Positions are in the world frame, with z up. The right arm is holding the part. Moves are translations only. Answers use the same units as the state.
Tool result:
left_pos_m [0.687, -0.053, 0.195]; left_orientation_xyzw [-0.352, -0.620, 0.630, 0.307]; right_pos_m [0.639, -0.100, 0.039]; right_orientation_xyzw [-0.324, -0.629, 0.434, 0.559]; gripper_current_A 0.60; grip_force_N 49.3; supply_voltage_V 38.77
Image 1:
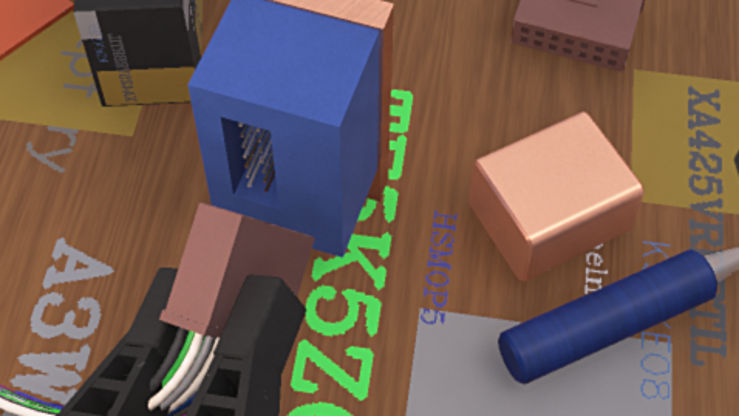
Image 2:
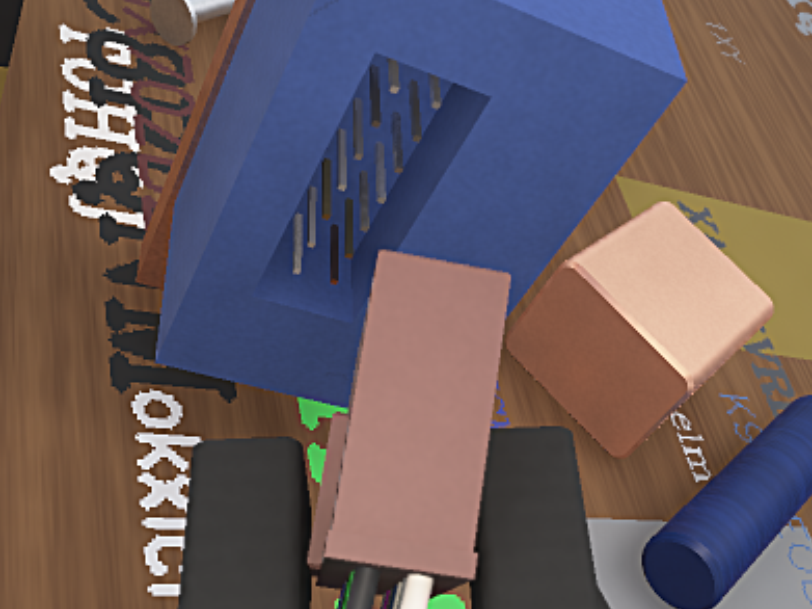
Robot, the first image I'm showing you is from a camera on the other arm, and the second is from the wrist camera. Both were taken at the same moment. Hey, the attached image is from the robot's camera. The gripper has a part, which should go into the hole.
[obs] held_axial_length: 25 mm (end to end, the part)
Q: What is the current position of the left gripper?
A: [0.687, -0.053, 0.195]
